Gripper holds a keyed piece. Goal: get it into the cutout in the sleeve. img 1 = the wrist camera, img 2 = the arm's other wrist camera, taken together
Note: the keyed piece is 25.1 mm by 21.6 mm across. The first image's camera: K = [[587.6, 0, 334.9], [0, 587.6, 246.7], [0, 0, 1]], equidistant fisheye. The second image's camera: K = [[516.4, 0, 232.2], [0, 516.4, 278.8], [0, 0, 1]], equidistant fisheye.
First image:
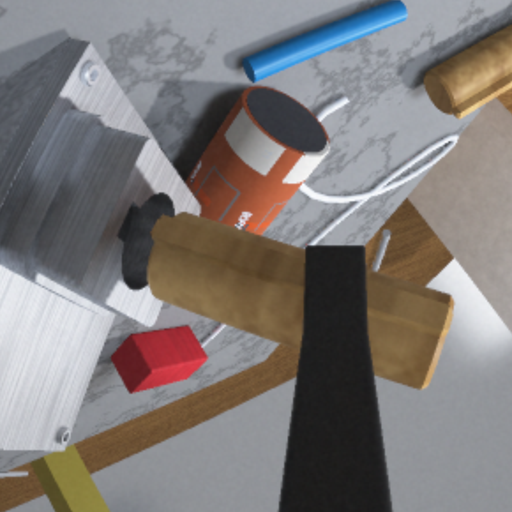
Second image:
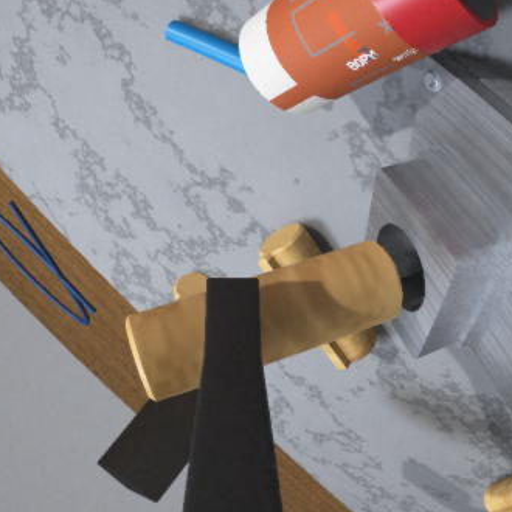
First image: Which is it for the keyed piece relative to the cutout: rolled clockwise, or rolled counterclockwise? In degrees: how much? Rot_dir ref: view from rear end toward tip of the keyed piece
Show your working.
Across its tip, its midline runs from (150, 289) to (186, 221)
Matched to the cutout, that would run from (153, 291) to (184, 218)
So it's rolled about 11° clockwise
Answer: 11 degrees clockwise

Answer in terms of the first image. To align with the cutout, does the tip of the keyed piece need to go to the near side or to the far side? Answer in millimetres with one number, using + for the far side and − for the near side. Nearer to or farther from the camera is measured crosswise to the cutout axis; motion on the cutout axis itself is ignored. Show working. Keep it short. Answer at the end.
The first image: tip at (168, 254), cutout at (149, 242)
The second image: tip at (382, 278), cutout at (399, 268)
Let g be the gap along the axis, d the offset away from the first image's camera, and s the offset downward in the first image
s ≈ 1.3 mm
In the first image it looks 5.2 mm out along the axis: 0.9 g + 0.45 d = 5.2
In the second image it looks 5.0 mm out along the axis: 0.89 g - 0.33 d - 0.31 s = 5.0
Solving: g = 5.9 mm, d = -0.3 mm
Answer: 0.3
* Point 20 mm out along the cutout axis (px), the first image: (223, 267)
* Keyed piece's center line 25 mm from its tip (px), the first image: (265, 287)
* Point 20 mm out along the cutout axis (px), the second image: (333, 290)
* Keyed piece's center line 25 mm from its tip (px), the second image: (295, 308)
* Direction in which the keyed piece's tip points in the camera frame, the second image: [0.94, -0.30, 0.15]
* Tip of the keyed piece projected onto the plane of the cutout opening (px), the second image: (402, 272)
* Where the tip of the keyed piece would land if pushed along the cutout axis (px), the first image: (147, 247)
